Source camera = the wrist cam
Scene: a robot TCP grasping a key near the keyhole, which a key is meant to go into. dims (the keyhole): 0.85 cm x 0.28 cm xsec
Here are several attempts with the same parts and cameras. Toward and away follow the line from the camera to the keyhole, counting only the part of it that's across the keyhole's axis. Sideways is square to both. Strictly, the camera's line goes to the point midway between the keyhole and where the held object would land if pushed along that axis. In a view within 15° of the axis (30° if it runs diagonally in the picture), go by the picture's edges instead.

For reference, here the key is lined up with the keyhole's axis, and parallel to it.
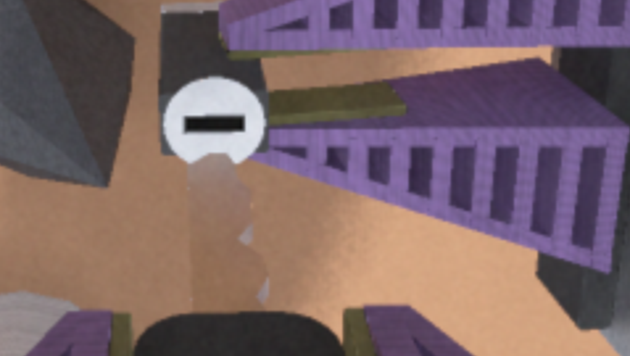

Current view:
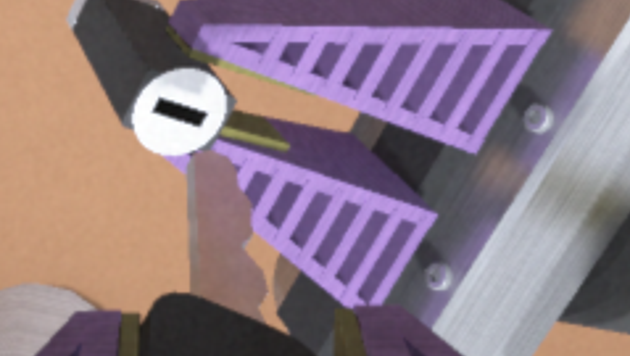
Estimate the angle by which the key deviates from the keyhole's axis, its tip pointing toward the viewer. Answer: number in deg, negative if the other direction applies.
-12
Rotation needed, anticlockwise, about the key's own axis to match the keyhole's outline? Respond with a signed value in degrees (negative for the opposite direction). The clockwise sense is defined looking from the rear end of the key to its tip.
-1
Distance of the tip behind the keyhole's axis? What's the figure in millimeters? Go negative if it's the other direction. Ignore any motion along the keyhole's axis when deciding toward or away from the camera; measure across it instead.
-1.2
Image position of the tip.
(217, 160)

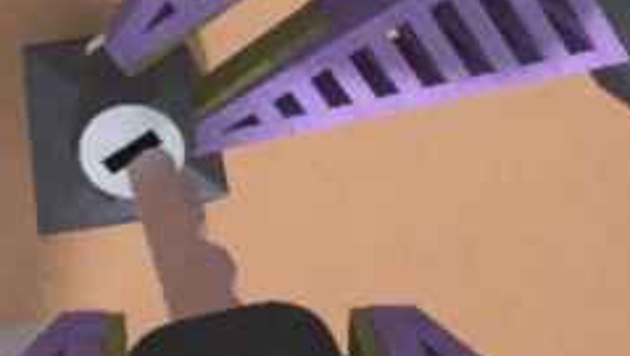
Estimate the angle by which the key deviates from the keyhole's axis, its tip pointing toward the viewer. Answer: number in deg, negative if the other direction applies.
0
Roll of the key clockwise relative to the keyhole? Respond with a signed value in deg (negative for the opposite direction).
28
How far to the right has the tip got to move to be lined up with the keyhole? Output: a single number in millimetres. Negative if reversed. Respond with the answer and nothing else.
-2.9
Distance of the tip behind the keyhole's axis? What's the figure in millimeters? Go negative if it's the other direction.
-2.3
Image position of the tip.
(154, 155)

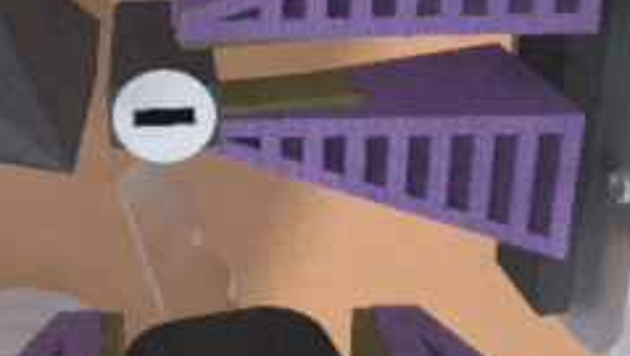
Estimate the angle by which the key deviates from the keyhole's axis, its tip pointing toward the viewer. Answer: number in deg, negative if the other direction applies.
-3
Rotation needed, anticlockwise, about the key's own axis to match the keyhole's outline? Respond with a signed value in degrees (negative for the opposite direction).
0
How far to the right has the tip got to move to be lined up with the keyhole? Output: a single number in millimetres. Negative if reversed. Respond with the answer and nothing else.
2.7
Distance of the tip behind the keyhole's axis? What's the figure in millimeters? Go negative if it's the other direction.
2.7
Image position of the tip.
(144, 169)

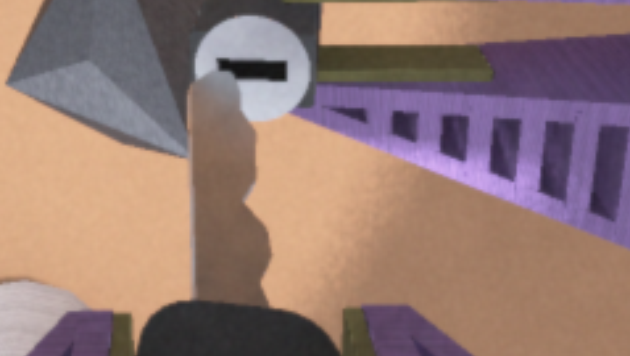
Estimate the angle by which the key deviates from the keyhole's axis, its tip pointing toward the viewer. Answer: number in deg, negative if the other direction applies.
17
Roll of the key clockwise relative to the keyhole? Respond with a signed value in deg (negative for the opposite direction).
13
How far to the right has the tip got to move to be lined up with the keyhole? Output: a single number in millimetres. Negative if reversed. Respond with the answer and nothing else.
3.4
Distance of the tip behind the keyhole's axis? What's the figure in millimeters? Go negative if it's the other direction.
1.8
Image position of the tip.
(220, 77)

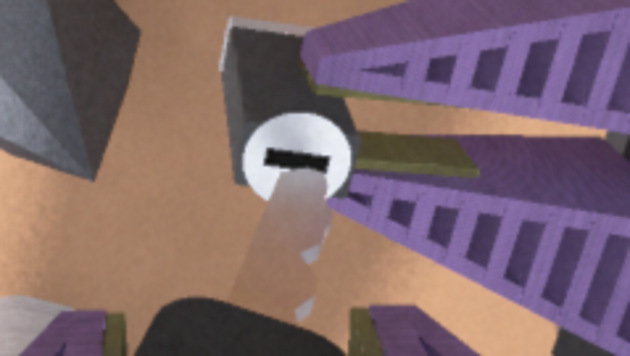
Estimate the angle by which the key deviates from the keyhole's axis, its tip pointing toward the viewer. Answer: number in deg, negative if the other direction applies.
-8
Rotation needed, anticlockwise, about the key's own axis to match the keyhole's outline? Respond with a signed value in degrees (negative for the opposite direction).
1
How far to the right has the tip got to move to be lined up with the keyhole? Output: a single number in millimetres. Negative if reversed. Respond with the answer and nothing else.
-1.5
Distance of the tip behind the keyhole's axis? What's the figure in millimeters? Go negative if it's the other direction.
0.8
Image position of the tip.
(313, 178)

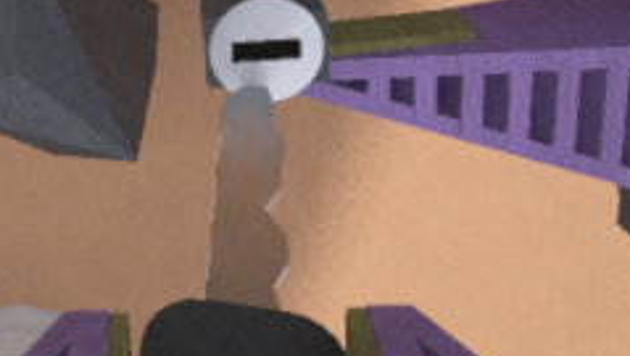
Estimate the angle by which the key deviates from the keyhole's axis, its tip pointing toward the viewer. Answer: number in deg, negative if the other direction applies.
14
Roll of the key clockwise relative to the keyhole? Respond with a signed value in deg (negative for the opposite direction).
10
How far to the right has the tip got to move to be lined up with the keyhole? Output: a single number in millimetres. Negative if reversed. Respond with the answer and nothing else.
2.3
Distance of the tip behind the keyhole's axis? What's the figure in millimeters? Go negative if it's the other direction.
4.3
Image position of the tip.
(256, 91)

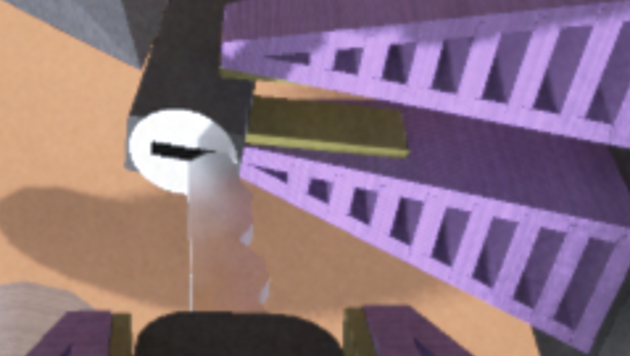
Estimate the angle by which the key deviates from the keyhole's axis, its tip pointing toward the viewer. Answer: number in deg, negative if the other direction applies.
-15
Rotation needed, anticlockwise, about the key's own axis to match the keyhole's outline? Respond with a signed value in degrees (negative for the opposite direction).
-3
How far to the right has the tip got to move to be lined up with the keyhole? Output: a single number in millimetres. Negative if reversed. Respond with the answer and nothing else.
-4.6
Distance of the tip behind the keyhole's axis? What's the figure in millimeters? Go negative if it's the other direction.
-0.8
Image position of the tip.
(217, 160)
